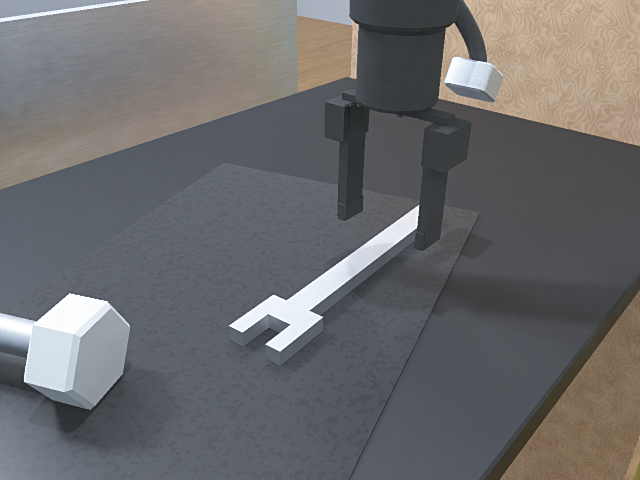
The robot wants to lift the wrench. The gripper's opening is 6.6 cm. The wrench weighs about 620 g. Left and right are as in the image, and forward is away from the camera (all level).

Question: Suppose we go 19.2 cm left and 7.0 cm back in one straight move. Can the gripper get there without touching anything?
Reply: Yes.
